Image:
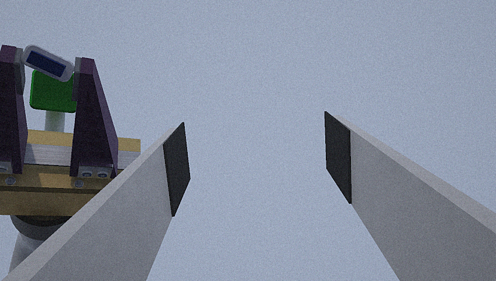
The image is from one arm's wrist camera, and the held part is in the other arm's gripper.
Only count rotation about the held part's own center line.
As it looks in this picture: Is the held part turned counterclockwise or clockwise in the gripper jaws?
clockwise

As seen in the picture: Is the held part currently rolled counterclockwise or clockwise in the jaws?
clockwise
